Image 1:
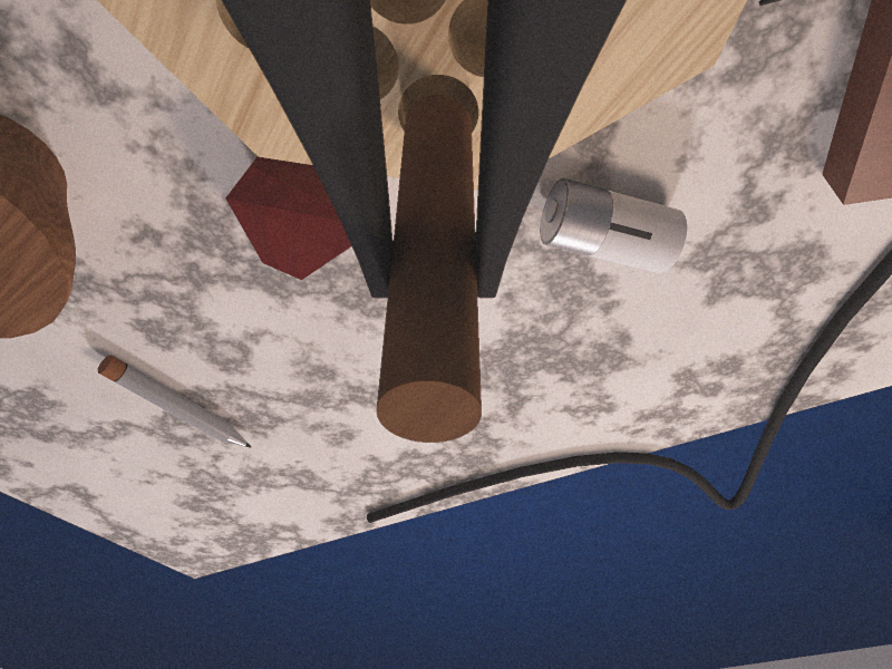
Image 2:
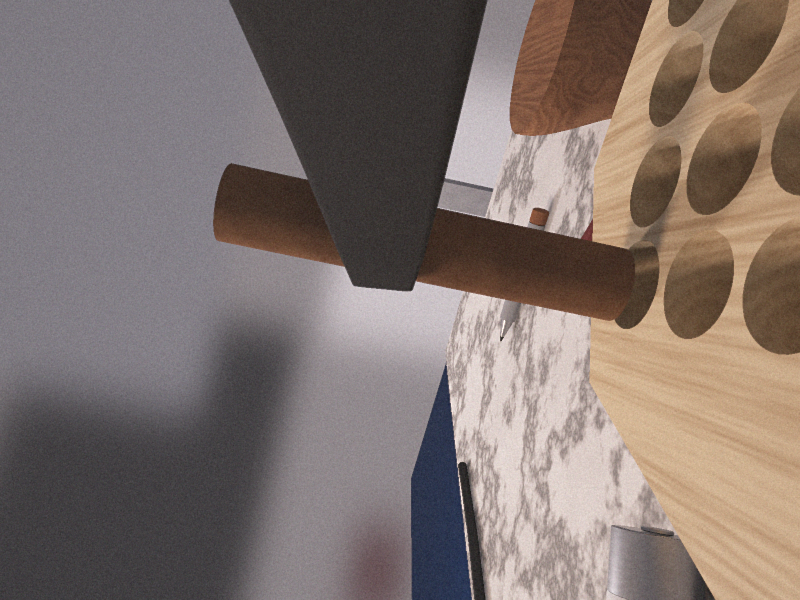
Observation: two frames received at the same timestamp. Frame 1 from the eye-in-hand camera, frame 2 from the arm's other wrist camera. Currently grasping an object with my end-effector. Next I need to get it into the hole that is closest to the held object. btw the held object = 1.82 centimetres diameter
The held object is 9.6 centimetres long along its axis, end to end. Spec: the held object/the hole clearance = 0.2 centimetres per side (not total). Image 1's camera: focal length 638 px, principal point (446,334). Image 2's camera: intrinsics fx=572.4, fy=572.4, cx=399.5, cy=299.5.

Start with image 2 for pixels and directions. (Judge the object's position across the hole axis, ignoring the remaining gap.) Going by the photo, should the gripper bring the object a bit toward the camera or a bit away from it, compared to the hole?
A bit toward the camera, 1.2 mm.

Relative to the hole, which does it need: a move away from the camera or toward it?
toward

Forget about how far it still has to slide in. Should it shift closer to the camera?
Yes

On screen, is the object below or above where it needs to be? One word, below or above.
below

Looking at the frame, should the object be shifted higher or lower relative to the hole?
Higher
